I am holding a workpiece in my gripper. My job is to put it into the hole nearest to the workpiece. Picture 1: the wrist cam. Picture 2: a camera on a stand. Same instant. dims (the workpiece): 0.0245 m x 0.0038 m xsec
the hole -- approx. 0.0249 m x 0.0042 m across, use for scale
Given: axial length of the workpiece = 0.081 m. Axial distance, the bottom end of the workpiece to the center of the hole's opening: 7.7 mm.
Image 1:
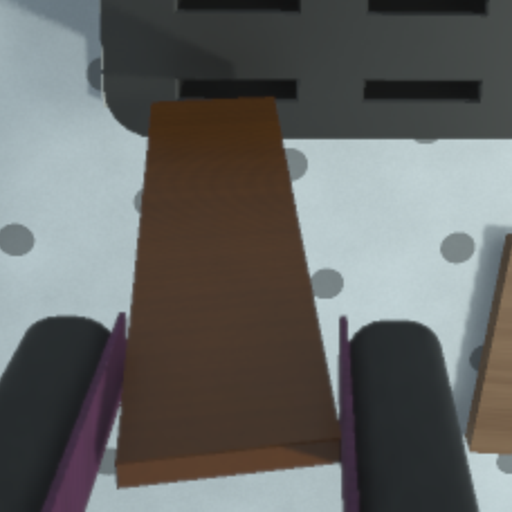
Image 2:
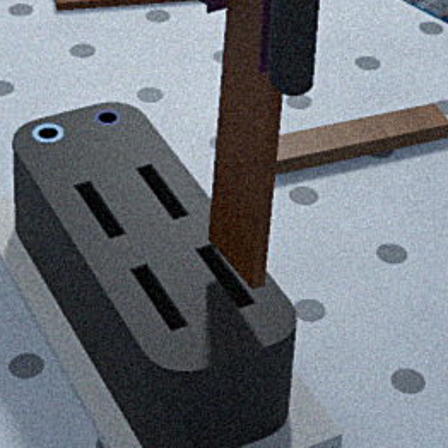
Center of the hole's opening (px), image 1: (237, 90)
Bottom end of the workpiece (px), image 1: (213, 107)
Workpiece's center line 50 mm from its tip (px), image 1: (221, 272)
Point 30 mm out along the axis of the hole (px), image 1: (229, 155)
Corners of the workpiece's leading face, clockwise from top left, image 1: (151, 101), (274, 96), (274, 112), (152, 118)
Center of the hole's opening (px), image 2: (224, 275)
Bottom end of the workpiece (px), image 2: (235, 262)
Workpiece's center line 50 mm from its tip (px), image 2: (250, 95)
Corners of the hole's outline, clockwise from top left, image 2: (197, 249), (210, 245), (253, 302), (239, 307)
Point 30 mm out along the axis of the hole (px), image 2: (229, 187)
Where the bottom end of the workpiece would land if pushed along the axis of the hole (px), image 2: (234, 285)
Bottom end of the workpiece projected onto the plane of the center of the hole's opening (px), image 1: (216, 92)

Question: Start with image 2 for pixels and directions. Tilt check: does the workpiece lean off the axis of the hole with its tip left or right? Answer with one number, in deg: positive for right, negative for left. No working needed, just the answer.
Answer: -1

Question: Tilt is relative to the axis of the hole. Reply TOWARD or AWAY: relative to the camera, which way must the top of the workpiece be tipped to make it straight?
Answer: TOWARD

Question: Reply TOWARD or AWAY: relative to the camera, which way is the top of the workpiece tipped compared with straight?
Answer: AWAY

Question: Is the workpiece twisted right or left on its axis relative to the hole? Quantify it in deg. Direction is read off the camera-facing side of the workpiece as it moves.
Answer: 0°

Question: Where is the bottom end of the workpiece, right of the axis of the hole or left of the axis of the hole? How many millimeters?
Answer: Right, 3 mm

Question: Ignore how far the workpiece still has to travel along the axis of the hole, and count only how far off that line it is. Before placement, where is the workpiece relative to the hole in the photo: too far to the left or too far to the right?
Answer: It's too far to the right.

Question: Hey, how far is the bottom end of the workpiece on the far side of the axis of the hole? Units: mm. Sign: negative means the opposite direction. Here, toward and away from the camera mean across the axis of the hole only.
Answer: -4

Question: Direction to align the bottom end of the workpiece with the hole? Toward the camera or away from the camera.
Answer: Away

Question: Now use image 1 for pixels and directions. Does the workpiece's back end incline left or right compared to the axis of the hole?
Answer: Right

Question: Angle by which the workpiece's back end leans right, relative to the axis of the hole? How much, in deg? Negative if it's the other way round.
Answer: 6
